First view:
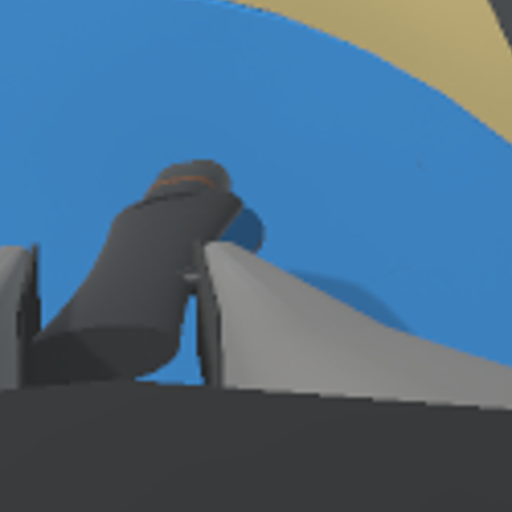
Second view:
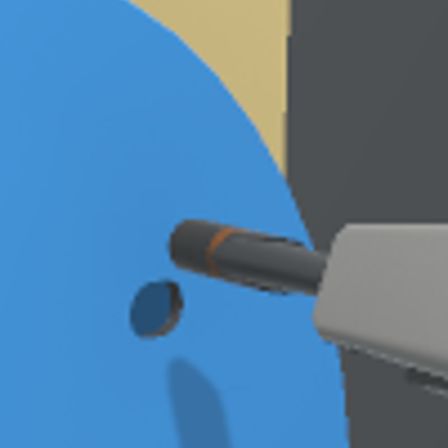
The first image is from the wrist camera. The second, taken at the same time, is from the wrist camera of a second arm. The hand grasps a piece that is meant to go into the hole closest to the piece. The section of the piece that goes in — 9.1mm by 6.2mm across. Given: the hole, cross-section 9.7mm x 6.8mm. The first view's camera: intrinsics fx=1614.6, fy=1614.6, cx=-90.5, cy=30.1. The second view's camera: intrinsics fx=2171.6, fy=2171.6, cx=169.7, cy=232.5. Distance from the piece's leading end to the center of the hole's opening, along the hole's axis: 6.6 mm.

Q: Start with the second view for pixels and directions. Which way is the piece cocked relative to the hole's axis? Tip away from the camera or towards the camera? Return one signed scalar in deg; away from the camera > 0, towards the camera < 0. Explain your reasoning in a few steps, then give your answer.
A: Tip at (198, 245)
20 mm back along its center line: (307, 272)
If it were straight, that would be at (337, 269)
The difference has a component of 24.8 px towards the camera
At about 5.28 px/mm, that's 24.8 / 5.28 = 4.7 mm
Its tail end leans asin(4.7 / 20) = 14° that way, so its tip points away from the camera
Answer: 14

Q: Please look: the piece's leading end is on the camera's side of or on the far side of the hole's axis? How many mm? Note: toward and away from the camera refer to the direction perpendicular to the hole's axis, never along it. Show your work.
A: The second view: tip at (198, 245), hole at (156, 309)
The first view: tip at (193, 186), hole at (225, 238)
Let g be the gap along the axis, d the offset away from the second view's camera, and s the offset downward in the second view
s ≈ -8.2 mm
In the second view it looks 3.3 mm out along the axis: 0.77 g + 0.63 d + 0.01 s = 3.3
In the first view it looks -0.8 mm across the axis (right is positive): 0.97 d - 0.22 s = -0.8
Solving: g = 6.6 mm, d = -2.7 mm
Answer: Camera's side, 2.7 mm

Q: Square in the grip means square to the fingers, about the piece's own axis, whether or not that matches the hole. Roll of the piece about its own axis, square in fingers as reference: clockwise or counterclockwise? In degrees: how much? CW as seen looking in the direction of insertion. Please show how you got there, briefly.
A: Across its tip, its midline runs from (193, 270) to (202, 221)
Square in the fingers, that would run from (189, 269) to (206, 222)
So it's rolled about 13° counterclockwise
Answer: Counterclockwise, 13°

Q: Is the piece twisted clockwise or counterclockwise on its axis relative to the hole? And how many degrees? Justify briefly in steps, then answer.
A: Across its tip, its midline runs from (193, 270) to (202, 221)
Matched to the hole, that would run from (197, 270) to (198, 220)
So it's rolled about 12° clockwise
Answer: Clockwise, 12°
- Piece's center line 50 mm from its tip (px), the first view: (108, 332)
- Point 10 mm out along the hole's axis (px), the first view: (233, 255)
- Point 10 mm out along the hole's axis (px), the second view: (222, 321)
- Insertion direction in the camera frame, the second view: [-0.76, -0.12, 0.63]
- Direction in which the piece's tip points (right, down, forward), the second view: [-0.59, -0.14, 0.80]
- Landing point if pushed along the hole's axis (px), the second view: (154, 238)
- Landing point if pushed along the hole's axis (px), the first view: (189, 177)

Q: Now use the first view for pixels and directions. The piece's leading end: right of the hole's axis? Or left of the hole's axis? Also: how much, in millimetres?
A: Left, 4.4 mm
